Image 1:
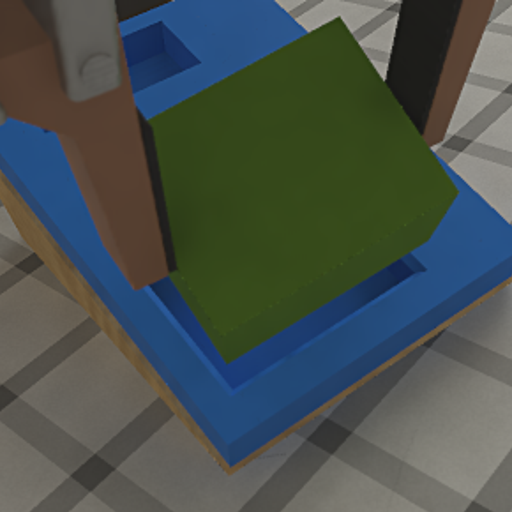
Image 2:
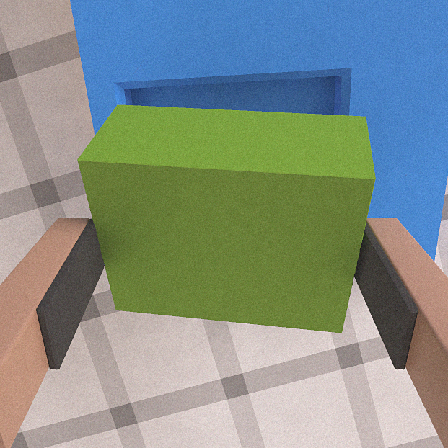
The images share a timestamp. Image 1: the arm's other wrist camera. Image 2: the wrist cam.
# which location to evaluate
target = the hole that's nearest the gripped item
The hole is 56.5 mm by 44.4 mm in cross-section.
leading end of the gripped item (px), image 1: [278, 223]
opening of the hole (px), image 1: [273, 261]
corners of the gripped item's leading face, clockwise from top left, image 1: [122, 205], [326, 91], [428, 241], [226, 365]
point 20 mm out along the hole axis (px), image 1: [275, 205]
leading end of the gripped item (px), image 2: [238, 190]
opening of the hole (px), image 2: [236, 167]
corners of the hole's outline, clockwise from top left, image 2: [122, 90], [343, 76], [335, 234], [145, 244]
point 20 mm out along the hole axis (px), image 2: [237, 192]
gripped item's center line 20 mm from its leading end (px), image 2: [226, 242]
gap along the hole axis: 15 mm
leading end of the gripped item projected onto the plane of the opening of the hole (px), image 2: [237, 171]
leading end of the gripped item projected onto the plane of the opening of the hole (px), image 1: [277, 265]
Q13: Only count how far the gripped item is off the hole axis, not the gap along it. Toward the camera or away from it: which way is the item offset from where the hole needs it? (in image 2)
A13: Away
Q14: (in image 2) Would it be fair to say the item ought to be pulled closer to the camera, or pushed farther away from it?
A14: pulled
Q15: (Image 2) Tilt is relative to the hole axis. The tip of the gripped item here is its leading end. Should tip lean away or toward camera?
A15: away
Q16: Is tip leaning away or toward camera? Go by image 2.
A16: toward
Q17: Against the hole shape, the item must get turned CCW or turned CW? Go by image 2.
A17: CCW
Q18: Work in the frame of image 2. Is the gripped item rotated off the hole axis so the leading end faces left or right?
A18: right
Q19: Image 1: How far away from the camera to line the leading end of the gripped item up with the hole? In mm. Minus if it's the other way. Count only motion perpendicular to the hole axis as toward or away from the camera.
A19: 1
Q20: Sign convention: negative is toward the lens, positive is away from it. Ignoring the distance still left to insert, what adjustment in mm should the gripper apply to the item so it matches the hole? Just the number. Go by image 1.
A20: 1
